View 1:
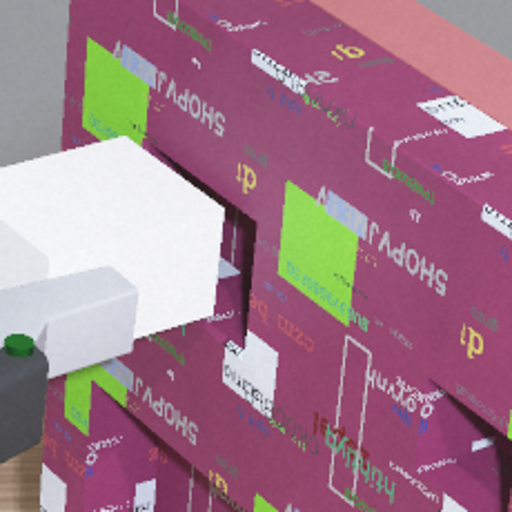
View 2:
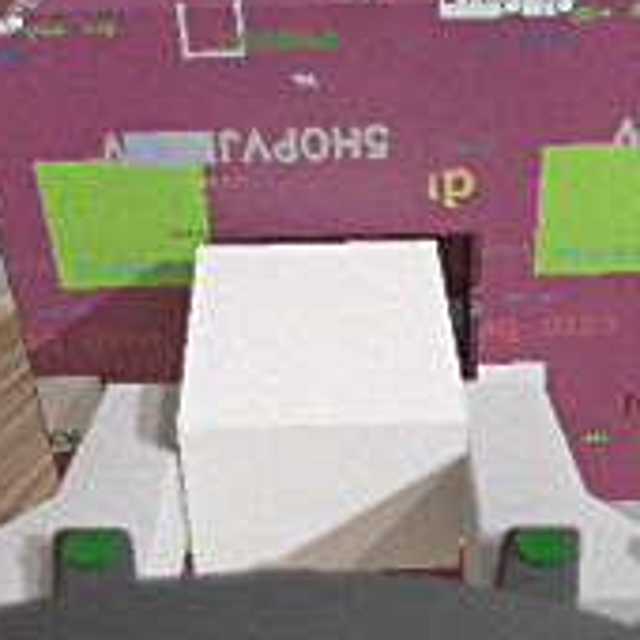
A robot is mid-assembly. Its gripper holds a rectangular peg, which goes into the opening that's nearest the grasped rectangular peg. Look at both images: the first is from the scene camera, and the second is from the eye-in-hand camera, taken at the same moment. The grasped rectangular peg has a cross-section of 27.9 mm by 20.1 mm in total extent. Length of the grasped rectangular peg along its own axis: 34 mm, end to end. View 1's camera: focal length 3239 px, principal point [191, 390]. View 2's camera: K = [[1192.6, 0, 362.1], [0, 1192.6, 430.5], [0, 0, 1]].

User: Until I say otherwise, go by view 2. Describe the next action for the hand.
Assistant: Swing the rectangular peg's tail end 2 deg to the left, pivoting on its leading end. Shift the rectangular peg 3 mm to the right and 3 mm further from the camera. Then guide it straight in.
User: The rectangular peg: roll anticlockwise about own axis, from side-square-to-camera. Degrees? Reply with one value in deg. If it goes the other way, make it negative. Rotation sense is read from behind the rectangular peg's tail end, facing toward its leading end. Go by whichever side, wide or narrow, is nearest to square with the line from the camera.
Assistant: 0
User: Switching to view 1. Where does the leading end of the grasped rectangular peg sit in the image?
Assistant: [168, 224]
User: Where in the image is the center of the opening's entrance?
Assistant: [192, 248]
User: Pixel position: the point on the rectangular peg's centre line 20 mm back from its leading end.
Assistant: [69, 252]
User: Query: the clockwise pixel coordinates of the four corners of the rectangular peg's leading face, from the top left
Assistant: [125, 135], [224, 208], [213, 314], [116, 239]
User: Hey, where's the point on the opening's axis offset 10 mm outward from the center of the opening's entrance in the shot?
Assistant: [142, 260]
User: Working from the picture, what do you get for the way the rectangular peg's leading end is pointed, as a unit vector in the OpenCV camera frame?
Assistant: [0.80, -0.26, 0.54]
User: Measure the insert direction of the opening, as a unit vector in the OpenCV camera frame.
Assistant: [0.83, -0.23, 0.51]
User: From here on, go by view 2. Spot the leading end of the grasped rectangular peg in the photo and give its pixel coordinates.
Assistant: [319, 315]
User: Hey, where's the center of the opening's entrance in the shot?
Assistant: [346, 325]
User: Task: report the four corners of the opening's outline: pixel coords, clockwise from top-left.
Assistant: [211, 246], [474, 238], [469, 396], [231, 403]
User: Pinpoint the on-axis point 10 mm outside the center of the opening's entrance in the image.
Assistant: [346, 371]
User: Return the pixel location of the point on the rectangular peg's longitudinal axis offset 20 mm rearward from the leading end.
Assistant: [322, 415]
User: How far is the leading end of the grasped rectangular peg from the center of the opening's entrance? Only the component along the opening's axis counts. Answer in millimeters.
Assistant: 3 mm
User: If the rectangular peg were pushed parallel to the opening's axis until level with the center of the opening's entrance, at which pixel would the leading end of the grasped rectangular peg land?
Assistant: [319, 302]
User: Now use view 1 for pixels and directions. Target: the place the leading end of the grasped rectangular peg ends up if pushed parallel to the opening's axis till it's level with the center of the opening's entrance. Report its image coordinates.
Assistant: [183, 221]
